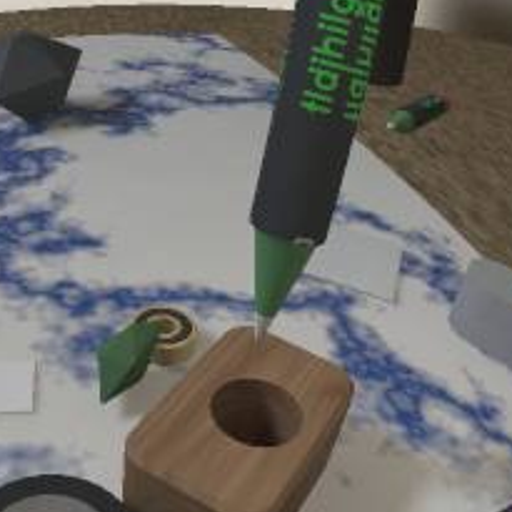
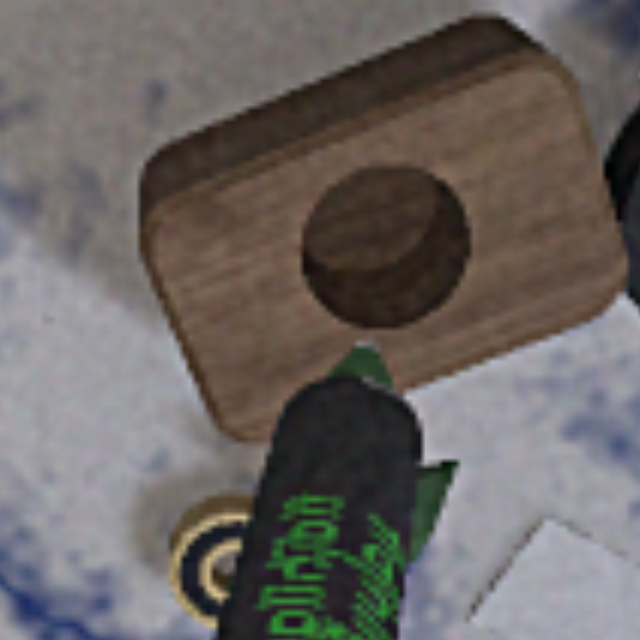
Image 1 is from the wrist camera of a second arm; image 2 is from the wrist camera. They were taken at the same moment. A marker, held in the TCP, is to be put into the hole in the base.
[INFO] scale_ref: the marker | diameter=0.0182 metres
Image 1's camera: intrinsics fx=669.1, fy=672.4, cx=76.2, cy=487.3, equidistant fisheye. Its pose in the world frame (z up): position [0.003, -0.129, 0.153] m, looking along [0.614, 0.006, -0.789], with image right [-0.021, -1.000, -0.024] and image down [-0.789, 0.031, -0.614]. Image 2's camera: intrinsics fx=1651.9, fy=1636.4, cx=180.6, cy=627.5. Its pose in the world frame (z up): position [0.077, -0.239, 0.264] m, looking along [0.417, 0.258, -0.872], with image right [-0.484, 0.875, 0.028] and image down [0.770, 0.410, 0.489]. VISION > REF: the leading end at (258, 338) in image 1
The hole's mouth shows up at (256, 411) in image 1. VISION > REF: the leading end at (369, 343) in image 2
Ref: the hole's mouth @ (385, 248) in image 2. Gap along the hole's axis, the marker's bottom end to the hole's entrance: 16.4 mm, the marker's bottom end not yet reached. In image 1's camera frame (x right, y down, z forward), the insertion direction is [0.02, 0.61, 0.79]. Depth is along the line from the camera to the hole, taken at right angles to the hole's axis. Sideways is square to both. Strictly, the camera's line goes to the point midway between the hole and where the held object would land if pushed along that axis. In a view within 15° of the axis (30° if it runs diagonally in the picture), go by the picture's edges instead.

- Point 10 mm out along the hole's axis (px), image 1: (263, 382)
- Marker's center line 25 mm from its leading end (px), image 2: (351, 427)
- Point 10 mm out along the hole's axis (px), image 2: (395, 269)
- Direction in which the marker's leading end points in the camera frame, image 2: [0.18, -0.56, 0.81]
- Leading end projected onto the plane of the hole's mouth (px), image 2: (355, 305)
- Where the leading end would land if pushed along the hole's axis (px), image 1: (247, 386)
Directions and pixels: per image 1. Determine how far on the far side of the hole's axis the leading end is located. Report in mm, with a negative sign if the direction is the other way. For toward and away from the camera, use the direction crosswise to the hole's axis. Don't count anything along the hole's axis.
+8.4
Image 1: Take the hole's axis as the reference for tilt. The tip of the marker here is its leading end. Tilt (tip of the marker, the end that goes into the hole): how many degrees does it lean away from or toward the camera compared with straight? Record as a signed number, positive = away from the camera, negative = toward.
-13°
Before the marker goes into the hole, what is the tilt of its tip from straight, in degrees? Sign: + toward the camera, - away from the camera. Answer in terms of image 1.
+13°
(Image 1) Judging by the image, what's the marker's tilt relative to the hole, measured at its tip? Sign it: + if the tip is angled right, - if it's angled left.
-4°
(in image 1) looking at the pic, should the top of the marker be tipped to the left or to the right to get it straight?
left
